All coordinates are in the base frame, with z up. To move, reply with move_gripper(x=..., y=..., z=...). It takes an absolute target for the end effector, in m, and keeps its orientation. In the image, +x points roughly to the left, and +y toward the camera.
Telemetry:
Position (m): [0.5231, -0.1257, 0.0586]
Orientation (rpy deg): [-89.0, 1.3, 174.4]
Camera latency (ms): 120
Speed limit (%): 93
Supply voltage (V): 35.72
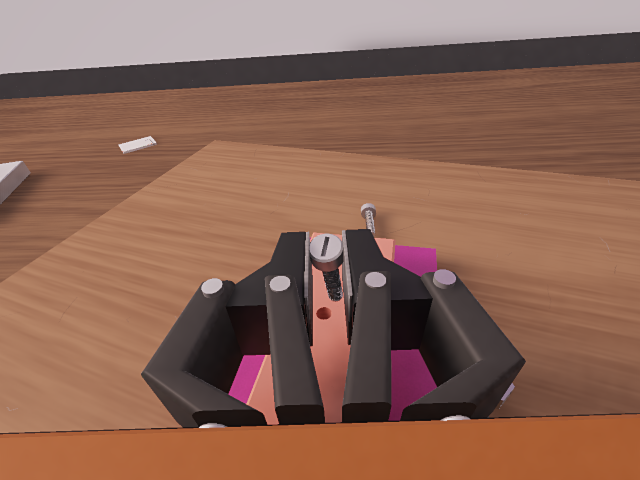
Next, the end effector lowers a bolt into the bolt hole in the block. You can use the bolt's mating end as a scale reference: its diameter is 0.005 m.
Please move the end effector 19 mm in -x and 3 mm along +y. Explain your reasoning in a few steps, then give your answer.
Now at [0.5231, -0.1257, 0.0586]
Move by [-0.0190, 0.0030, 0.0000]
x: 0.5231 - 0.0190 = 0.5041
y: -0.1257 + 0.0030 = -0.1227
z: 0.0586 + 0.0000 = 0.0586
Answer: move_gripper(x=0.5041, y=-0.1227, z=0.0586)

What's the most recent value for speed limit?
93%

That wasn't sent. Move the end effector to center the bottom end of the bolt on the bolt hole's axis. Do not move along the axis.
move_gripper(x=0.5274, y=-0.1267, z=0.0586)
